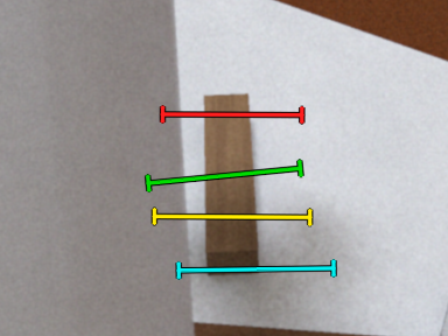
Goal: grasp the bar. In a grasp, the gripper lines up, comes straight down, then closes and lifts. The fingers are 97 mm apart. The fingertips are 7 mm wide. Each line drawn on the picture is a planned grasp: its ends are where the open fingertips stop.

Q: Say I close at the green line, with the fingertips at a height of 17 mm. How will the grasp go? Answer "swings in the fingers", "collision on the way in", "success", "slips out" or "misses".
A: success
